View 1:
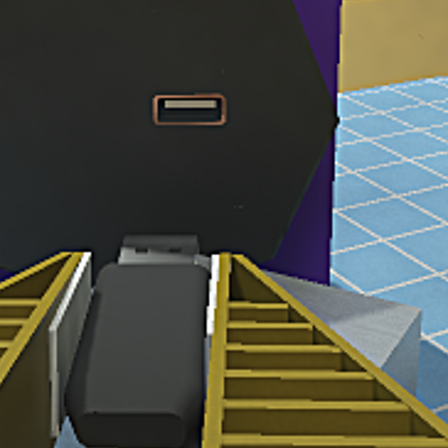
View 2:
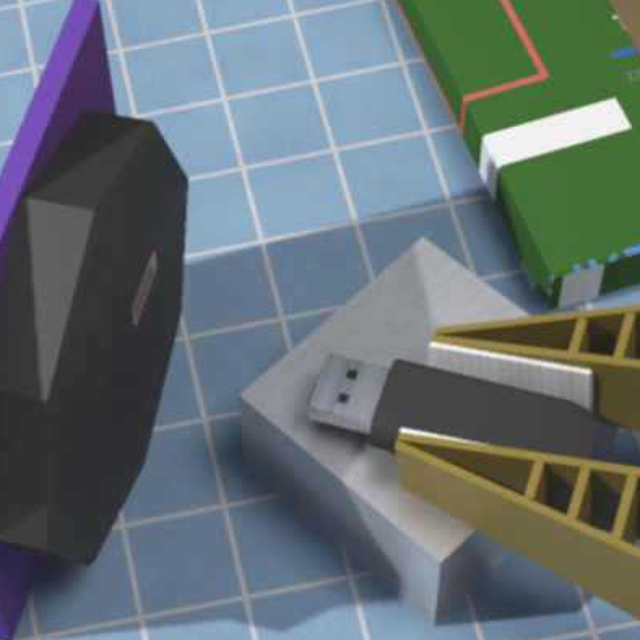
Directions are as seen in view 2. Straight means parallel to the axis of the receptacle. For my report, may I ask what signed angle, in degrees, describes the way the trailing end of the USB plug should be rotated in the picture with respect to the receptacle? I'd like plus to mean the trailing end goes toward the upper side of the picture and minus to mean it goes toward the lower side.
+2°

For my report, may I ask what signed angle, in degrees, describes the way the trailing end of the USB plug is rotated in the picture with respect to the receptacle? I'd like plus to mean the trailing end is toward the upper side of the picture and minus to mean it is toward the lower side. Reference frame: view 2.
-2°

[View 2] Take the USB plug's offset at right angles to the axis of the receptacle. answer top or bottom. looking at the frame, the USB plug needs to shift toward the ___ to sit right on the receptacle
top

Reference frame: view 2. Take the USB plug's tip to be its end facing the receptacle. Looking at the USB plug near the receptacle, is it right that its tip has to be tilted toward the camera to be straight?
Yes

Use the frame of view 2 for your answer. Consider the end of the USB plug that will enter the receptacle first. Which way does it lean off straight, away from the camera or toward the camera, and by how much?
Away from the camera, 2°

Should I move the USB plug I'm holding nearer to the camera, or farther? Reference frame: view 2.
I should move it nearer.
